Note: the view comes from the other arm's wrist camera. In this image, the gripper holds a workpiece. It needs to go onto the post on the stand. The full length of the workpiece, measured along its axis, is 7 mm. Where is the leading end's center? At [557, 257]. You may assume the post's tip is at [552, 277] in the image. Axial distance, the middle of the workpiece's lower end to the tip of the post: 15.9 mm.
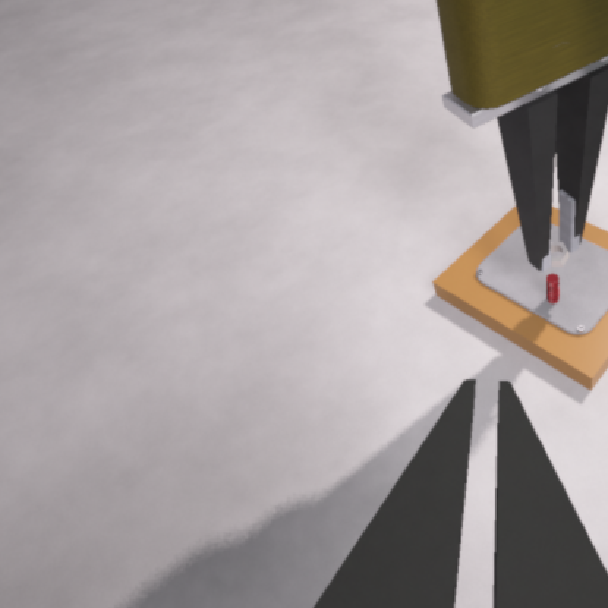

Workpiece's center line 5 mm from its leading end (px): [555, 252]
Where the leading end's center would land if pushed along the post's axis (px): [557, 275]
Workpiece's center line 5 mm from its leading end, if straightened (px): [556, 251]

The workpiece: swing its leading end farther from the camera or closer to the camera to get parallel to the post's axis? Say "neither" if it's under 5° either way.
Closer

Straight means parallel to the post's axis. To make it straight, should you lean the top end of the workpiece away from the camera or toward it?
away

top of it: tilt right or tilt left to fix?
right
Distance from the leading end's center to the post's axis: 3 mm
